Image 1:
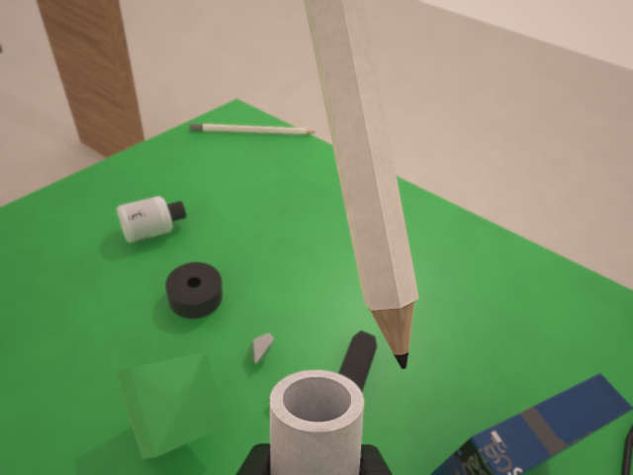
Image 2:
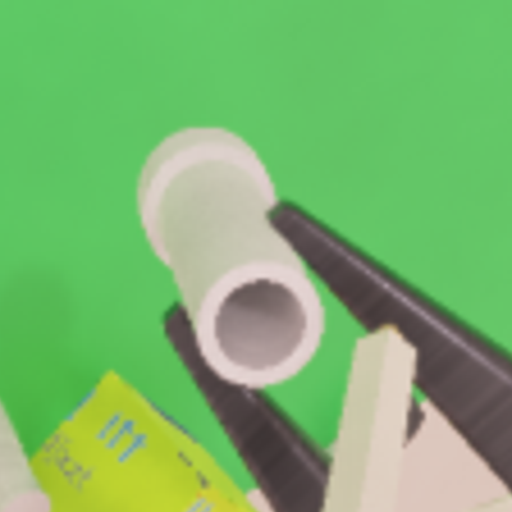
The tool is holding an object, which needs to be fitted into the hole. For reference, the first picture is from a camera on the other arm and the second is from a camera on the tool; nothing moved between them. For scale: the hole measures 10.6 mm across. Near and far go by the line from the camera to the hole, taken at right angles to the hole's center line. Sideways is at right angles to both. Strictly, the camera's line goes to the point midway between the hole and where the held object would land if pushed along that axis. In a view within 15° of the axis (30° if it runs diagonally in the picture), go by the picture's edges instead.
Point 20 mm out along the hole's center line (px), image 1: (320, 277)
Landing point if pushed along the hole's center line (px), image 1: (397, 429)
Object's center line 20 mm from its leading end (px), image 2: (375, 406)
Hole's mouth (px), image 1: (316, 397)
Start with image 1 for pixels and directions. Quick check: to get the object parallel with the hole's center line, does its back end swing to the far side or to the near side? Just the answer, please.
Near side
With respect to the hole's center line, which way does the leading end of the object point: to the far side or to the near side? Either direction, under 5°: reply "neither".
Near side
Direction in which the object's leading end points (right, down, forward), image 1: [0.20, 0.97, 0.11]
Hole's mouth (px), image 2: (260, 325)
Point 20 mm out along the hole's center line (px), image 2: (292, 396)
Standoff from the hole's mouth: 10.0 mm
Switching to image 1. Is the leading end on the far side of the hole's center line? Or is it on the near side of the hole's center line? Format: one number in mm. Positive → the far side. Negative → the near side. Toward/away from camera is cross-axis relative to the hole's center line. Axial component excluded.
-4.9
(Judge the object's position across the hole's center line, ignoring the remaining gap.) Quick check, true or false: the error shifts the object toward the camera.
True
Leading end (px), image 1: (403, 367)
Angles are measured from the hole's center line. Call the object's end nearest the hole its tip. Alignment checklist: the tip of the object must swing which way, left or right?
left
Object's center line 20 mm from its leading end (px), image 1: (375, 220)
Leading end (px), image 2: (389, 326)
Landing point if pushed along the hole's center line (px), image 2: (369, 293)
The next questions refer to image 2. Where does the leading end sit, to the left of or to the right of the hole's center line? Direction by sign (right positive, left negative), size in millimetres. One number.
12.6
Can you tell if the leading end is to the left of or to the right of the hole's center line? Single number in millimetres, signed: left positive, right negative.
-12.6
